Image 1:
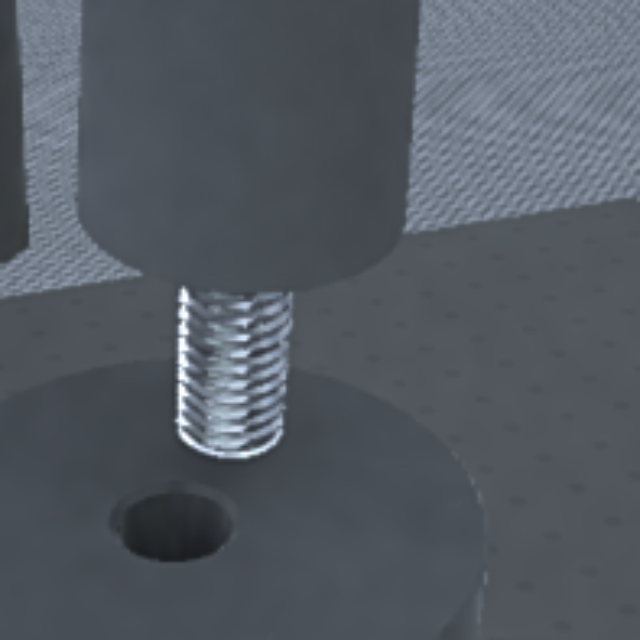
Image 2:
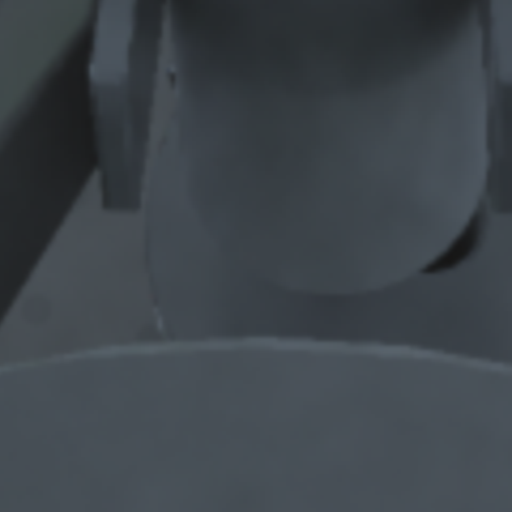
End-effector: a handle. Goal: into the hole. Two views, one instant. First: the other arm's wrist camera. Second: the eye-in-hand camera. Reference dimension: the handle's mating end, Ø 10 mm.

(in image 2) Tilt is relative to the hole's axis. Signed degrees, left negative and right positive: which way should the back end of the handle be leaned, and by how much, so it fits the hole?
+2°
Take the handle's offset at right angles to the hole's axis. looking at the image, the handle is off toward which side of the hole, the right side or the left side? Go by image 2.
the left side
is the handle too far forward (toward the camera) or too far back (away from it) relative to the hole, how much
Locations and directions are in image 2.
too far forward, 4.3 mm
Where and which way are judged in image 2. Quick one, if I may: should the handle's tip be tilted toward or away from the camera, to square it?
Away
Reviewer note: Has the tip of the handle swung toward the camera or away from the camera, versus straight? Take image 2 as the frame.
The tip has swung 3° toward the camera.
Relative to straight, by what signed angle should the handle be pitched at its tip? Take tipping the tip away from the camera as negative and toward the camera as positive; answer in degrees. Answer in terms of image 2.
-3°
